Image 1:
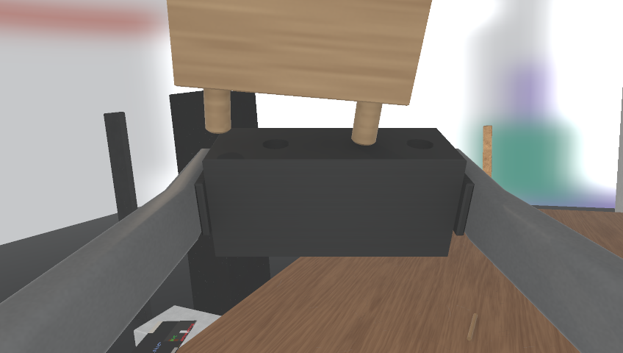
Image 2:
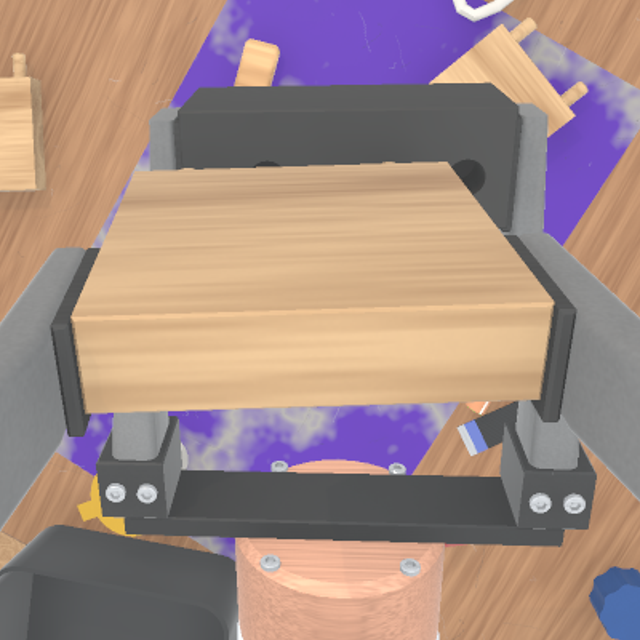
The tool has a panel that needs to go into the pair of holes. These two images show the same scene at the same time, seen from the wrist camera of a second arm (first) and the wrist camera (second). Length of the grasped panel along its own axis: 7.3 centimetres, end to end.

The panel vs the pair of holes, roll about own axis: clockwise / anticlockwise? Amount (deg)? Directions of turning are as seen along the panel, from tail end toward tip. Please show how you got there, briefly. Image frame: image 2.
Across its tip, its midline runs from [172, 183] to [403, 176]
Matched to the pair of holes, that would run from [172, 183] to [403, 176]
So it's rolled about 0°
Answer: 0 degrees
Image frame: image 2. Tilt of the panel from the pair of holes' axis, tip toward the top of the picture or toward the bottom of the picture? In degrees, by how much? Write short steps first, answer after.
Tip at [288, 180]
50 mm back along its center line: [302, 282]
If it were straight, that would be at [272, 269]
The difference has a component of 12.8 px toward the bottom of the picture
At about 6.29 px/mm, that's 12.8 / 6.29 = 2.0 mm
Its tail end leans asin(2.0 / 50) = 2° that way, so its tip points toward the top of the picture
Answer: 2 degrees up
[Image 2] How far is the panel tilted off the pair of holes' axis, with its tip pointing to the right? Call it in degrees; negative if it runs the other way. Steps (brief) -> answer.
Tip at [288, 180]
50 mm back along its center line: [302, 282]
If it were straight, that would be at [272, 269]
The difference has a component of 29.4 px to the right
At about 6.77 px/mm, that's 29.4 / 6.77 = 4.3 mm
Its tail end leans asin(4.3 / 50) = 5° that way, so its tip points to the left
Answer: -5
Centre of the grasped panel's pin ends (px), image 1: [291, 135]
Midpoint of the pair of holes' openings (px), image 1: [347, 143]
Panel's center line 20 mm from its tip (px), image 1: [296, 62]
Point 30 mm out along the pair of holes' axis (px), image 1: [353, 29]
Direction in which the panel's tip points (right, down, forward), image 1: [-0.09, 0.87, 0.48]
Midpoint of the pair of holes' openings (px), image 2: [366, 178]
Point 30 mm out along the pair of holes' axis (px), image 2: [373, 224]
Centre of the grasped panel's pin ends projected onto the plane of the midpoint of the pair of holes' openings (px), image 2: [288, 177]
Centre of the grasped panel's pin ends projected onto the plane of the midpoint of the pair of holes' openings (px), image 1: [291, 143]
